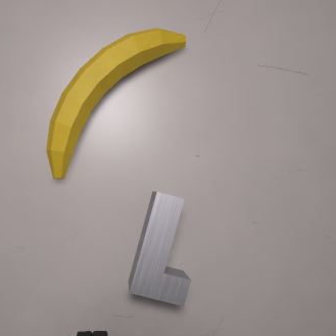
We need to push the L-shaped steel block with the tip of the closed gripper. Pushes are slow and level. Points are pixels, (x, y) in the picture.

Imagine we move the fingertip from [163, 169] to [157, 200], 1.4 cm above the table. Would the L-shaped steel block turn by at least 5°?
No.
